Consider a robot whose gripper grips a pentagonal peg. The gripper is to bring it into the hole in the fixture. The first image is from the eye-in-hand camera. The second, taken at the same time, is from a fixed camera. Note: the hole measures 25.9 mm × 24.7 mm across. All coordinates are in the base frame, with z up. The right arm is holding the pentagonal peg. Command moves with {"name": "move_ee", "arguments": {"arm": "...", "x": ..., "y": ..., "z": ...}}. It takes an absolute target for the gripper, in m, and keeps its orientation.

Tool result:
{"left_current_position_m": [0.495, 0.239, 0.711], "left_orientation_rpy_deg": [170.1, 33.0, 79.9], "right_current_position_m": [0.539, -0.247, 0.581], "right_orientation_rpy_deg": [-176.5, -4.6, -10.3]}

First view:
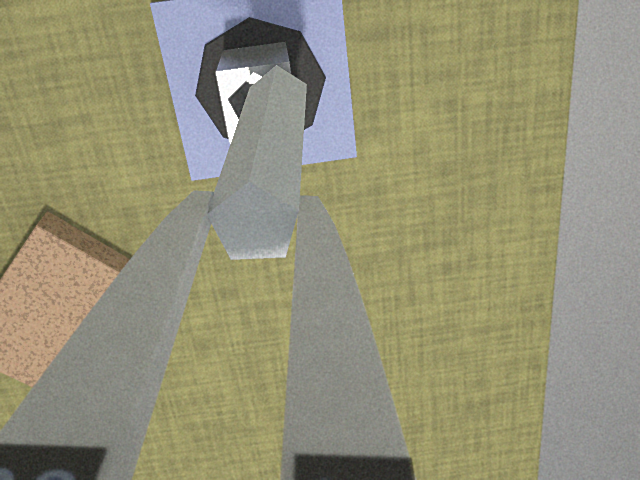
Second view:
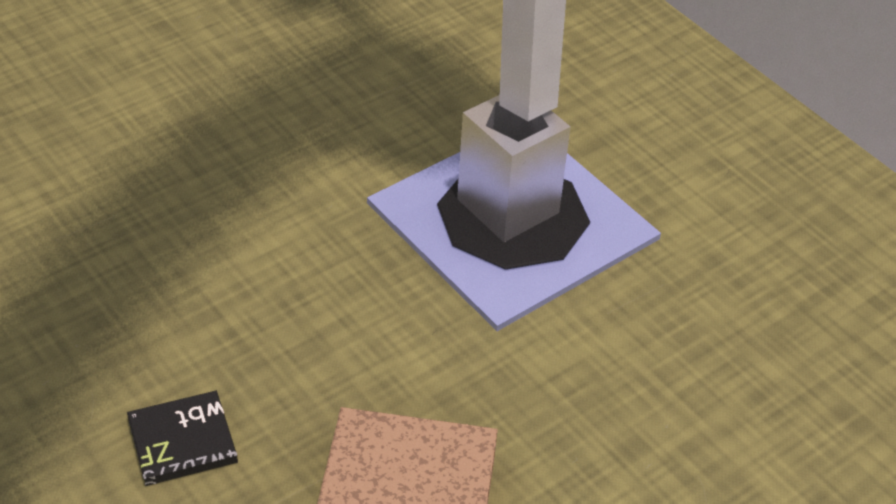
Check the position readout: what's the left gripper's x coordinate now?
0.495
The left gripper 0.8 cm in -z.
{"name": "move_ee", "arguments": {"arm": "left", "x": 0.495, "y": 0.239, "z": 0.703}}
